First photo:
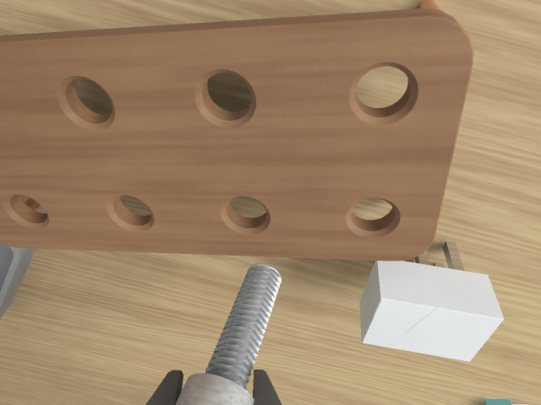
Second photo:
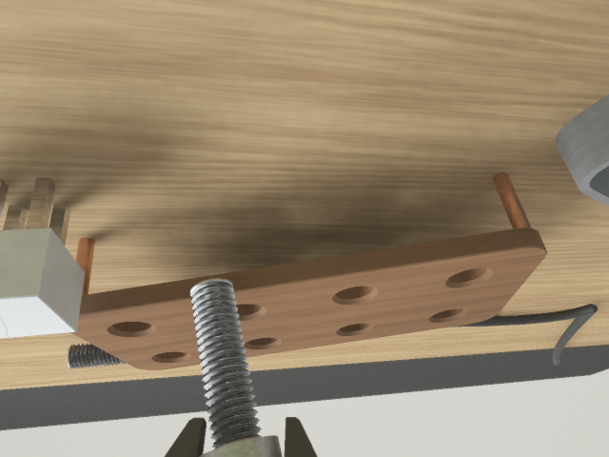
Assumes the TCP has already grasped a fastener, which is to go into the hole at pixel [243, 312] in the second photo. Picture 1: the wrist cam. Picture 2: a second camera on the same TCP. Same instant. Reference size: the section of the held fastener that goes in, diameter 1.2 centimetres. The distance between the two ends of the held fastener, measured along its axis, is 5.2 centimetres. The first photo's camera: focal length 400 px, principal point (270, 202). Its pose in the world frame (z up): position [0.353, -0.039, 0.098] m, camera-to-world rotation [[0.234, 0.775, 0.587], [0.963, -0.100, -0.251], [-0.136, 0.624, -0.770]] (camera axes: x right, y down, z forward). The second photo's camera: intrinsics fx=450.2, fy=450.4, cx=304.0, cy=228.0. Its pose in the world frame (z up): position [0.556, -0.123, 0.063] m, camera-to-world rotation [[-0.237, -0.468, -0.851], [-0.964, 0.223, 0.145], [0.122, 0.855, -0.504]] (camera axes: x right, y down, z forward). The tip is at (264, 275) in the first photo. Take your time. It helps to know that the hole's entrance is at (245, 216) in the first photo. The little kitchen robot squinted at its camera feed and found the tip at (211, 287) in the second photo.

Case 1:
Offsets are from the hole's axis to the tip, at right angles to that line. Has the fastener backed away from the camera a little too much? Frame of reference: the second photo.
No
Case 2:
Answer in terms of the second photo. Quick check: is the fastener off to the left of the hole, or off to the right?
It's off to the left.
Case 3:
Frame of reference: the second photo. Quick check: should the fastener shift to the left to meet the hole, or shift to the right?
It should shift to the right.
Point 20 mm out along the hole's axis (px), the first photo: (231, 266)
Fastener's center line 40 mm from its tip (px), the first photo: (221, 390)
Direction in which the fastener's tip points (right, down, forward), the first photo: [0.27, -0.60, 0.75]
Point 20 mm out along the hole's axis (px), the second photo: (246, 375)
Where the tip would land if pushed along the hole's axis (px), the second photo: (211, 284)
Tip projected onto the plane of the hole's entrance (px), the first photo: (265, 273)
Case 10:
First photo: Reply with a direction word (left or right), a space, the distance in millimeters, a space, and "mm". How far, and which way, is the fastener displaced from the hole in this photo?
right 10 mm
